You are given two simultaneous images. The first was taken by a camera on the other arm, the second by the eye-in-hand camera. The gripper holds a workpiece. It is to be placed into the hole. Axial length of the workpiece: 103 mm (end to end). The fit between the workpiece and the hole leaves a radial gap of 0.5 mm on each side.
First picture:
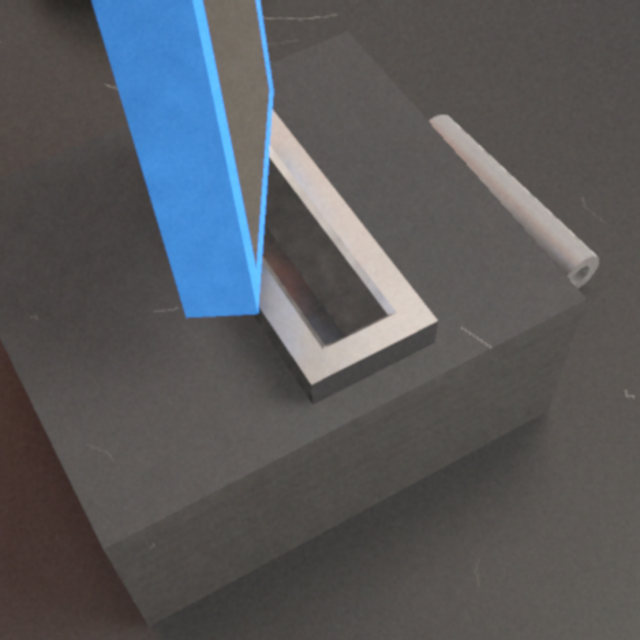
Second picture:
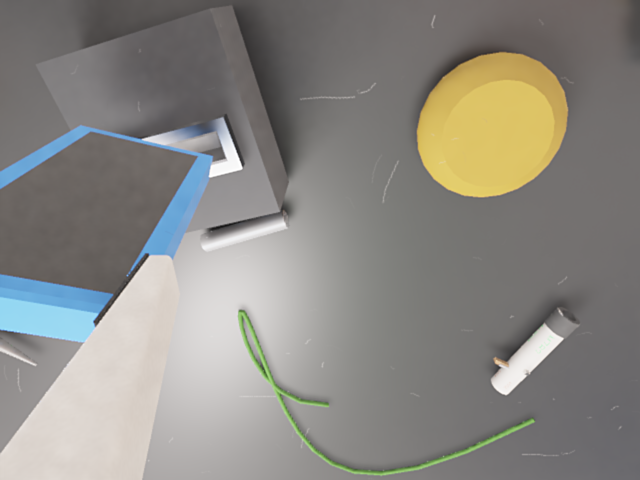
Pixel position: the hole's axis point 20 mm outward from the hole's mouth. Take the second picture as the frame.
(145, 179)
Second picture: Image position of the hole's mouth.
(164, 161)
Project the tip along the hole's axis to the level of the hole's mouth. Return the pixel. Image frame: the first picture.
(240, 236)
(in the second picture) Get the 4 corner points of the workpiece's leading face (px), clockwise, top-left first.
(85, 128), (209, 157), (206, 175), (84, 147)
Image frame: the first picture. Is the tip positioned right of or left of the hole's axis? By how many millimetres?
6.2 mm left
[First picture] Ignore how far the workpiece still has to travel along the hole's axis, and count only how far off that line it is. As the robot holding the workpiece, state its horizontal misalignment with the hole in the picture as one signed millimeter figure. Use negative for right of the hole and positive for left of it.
+6.2 mm
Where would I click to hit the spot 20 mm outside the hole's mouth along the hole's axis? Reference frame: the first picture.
(267, 123)
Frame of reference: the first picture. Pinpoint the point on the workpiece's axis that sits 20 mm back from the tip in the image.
(211, 87)
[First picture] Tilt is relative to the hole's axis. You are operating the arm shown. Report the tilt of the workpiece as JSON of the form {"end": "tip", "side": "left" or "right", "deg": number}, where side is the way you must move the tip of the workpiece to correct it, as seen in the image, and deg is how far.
{"end": "tip", "side": "left", "deg": 3}
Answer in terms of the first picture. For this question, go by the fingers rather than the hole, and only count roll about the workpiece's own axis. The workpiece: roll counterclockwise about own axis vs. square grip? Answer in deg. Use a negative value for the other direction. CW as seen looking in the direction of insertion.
-17
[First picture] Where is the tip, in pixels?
(235, 200)
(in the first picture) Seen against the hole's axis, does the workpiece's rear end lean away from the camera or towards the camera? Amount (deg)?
7° away
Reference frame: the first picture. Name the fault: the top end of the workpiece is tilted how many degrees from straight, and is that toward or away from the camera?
7 degrees away from the camera
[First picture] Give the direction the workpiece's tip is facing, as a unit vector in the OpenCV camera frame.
[0.11, 0.58, 0.81]
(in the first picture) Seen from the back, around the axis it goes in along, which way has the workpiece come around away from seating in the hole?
Clockwise
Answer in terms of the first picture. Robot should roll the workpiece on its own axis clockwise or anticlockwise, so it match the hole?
anticlockwise
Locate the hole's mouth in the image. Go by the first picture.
(277, 216)
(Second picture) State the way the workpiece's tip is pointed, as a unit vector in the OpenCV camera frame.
[-0.06, -0.46, 0.89]
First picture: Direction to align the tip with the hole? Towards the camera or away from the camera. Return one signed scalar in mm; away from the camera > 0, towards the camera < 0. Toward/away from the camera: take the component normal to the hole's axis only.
3.1
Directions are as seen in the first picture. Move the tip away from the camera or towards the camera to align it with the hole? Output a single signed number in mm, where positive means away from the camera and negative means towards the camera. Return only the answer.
3.1
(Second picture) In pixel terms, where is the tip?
(148, 152)
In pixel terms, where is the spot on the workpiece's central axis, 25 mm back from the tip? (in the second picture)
(127, 173)
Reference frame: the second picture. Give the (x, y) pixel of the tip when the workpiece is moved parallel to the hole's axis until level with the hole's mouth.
(156, 146)
